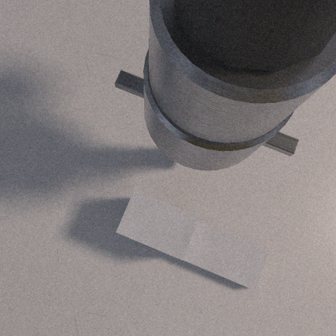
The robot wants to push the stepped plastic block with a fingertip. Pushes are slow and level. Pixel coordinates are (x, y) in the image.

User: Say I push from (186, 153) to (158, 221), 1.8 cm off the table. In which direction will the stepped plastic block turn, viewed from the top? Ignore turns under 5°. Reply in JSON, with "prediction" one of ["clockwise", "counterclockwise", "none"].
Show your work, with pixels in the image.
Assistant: In the image, it goes mostly down.
The center of mass is at (175, 234).
The push's line passes left of the center of mass.
Pushing down, left of the center of mass, turns it counterclockwise.
Answer: {"prediction": "counterclockwise"}
